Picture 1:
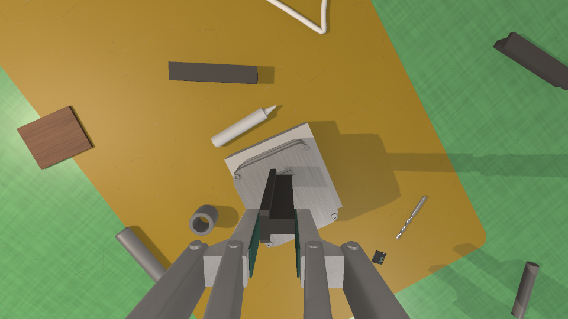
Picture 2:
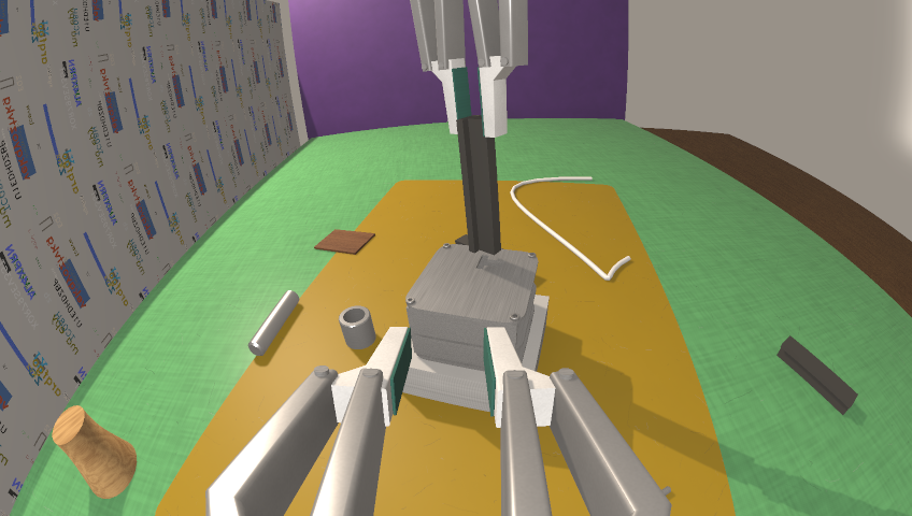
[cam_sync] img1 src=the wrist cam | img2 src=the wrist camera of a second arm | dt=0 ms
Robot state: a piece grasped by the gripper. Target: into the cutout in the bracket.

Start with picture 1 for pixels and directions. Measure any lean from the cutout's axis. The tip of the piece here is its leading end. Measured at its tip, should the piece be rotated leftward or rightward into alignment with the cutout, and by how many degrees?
Leftward, 2°
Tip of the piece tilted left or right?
Right
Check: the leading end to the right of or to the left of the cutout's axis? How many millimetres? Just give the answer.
2.5 mm left
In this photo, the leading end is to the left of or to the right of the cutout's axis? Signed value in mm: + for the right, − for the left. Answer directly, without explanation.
-2.5
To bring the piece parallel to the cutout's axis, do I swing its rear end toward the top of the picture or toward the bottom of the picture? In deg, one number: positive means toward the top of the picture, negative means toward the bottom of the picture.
1
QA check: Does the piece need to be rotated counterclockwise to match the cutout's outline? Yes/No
Yes
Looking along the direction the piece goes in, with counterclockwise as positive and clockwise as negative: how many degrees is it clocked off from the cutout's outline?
-24°
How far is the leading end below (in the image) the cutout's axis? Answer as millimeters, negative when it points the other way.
1.1
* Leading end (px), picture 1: (281, 179)
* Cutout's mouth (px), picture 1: (283, 174)
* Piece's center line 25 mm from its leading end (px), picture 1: (280, 187)
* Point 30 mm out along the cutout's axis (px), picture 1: (284, 183)
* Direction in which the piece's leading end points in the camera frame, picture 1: [0.01, -0.19, 0.98]
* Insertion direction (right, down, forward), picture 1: [-0.03, -0.18, 0.98]
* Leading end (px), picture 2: (487, 249)
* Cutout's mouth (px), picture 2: (491, 262)
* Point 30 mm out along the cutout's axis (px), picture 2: (490, 226)
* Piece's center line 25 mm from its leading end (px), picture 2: (485, 217)
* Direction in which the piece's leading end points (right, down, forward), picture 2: [0.10, 0.85, 0.51]
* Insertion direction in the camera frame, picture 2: [0.06, 0.85, 0.52]
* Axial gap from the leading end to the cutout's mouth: 11.2 mm
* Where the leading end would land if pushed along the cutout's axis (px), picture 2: (487, 262)
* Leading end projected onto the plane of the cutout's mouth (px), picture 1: (280, 176)
